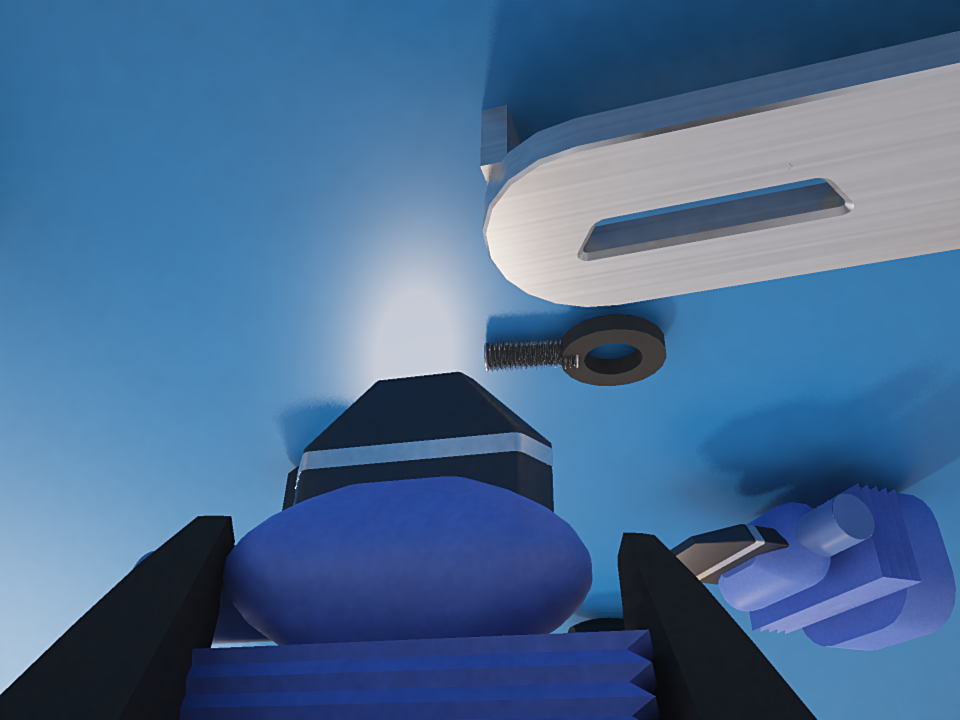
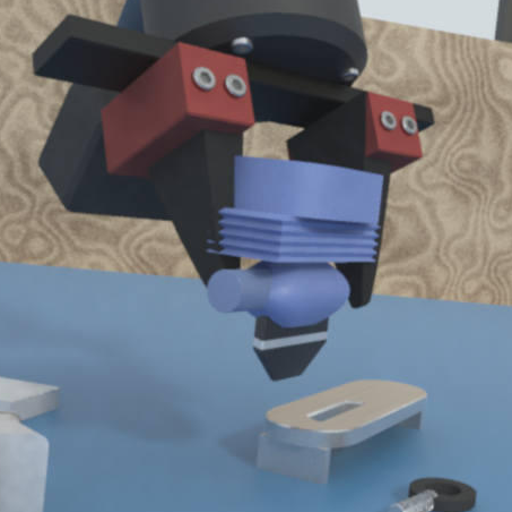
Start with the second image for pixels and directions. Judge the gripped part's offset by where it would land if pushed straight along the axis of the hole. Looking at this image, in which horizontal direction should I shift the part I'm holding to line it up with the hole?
To the right.
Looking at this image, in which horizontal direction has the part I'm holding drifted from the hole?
To the left.
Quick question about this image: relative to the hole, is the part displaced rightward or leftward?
It's displaced leftward.
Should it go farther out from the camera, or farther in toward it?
Farther out from the camera, 29.5 mm.
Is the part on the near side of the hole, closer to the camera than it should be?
Yes
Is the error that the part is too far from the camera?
No
